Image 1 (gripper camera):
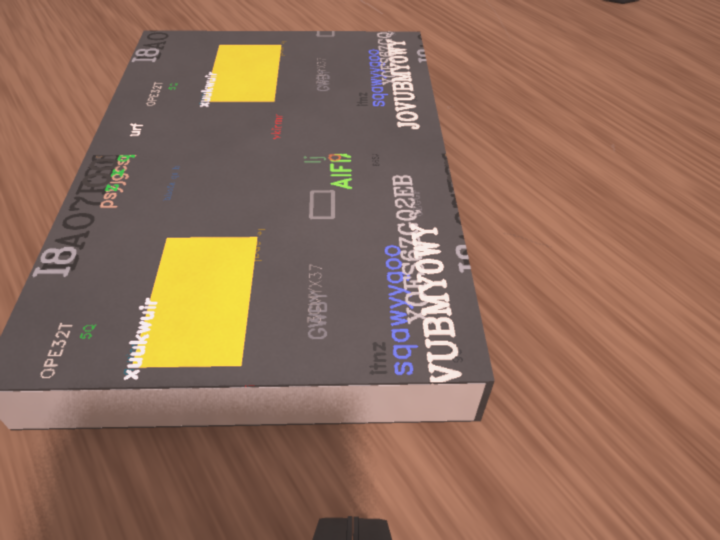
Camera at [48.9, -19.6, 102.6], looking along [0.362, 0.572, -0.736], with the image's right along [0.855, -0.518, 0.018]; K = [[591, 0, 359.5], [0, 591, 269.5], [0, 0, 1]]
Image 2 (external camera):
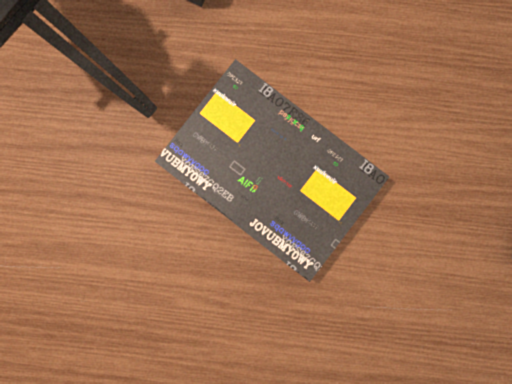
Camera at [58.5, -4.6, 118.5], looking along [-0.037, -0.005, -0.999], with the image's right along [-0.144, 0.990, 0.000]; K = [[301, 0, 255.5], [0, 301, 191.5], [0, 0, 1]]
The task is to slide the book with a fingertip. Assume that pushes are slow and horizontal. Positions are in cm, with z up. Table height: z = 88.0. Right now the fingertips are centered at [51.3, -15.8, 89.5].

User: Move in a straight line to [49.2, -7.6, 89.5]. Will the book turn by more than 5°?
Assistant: Yes

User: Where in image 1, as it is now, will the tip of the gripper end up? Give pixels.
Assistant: [141, 307]
